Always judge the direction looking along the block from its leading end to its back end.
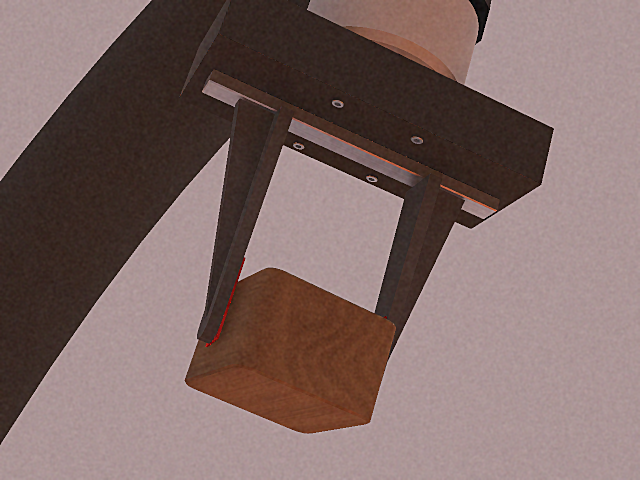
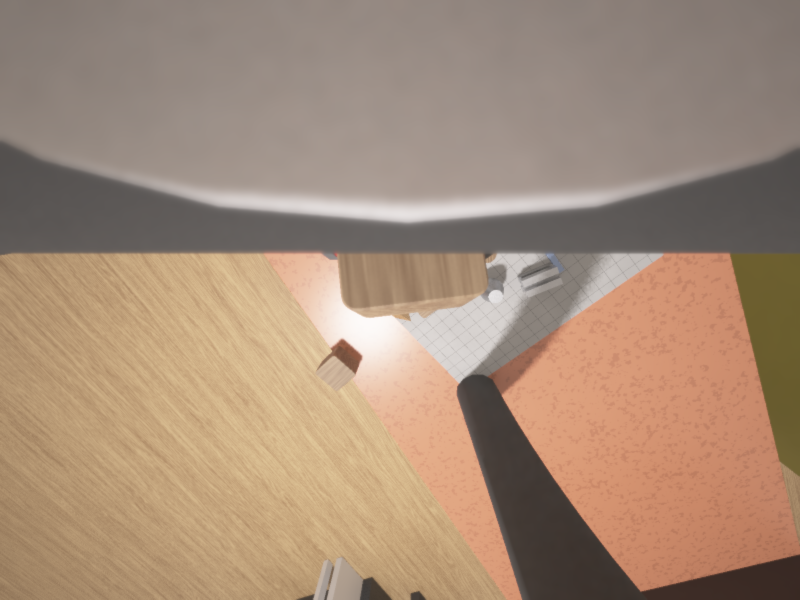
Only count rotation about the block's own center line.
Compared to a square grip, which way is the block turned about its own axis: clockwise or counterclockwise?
clockwise
